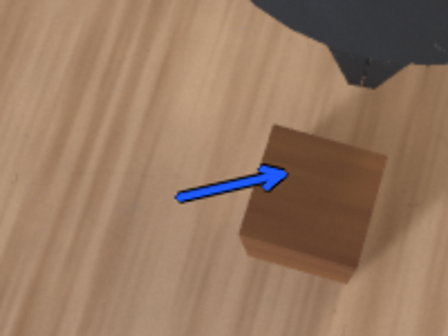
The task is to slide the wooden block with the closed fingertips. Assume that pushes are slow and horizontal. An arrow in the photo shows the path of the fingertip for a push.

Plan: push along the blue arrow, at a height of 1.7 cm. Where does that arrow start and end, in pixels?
From (180, 197) to (281, 174)

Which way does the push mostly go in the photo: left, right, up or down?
right

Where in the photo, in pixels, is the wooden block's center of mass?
(312, 209)

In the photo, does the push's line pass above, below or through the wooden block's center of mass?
Above it

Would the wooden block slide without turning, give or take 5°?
No.
